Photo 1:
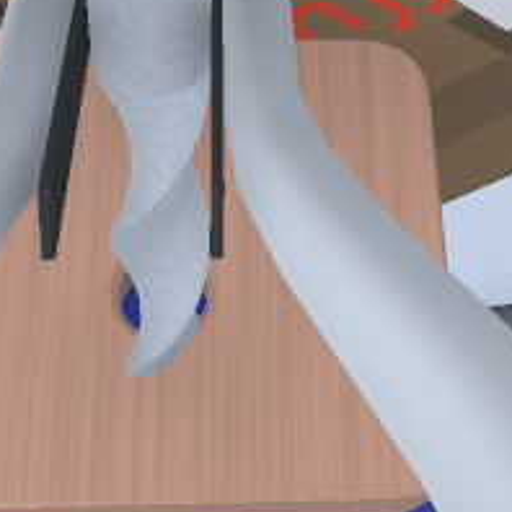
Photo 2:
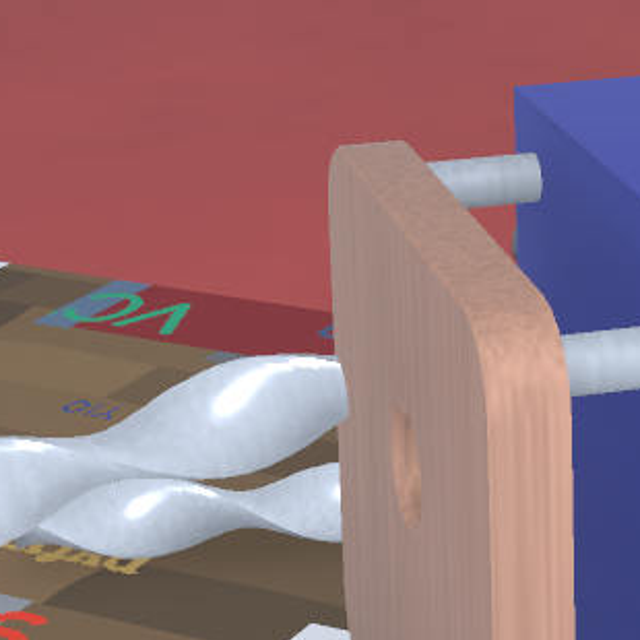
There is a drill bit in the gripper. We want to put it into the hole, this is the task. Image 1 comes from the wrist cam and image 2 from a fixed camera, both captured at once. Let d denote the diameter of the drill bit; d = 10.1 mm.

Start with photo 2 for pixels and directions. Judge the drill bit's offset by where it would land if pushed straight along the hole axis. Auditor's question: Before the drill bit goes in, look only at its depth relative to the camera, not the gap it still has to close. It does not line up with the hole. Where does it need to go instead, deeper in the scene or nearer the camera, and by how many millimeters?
Deeper in the scene, 2.9 mm
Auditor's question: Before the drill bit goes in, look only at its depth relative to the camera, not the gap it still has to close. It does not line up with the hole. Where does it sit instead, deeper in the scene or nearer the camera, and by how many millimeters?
Nearer the camera, 2.9 mm
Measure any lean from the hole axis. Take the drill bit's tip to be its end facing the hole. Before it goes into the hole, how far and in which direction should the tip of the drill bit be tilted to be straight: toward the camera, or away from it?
3.8° away from the camera
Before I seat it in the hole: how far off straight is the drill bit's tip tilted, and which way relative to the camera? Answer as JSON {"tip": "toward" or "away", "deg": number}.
{"tip": "toward", "deg": 3.8}
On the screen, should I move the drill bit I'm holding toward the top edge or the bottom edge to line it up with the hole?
bottom
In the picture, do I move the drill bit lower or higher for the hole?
Move it lower in the picture.
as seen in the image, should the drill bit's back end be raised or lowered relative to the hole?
it should be raised.
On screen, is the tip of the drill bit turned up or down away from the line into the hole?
up
